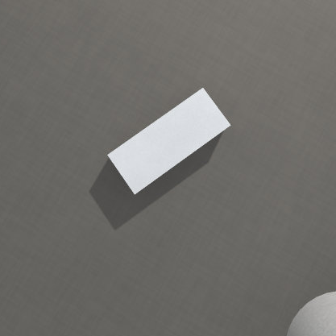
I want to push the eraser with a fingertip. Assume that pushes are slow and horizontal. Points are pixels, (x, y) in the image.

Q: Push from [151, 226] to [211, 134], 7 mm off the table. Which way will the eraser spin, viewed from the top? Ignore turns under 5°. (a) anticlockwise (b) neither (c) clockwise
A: a
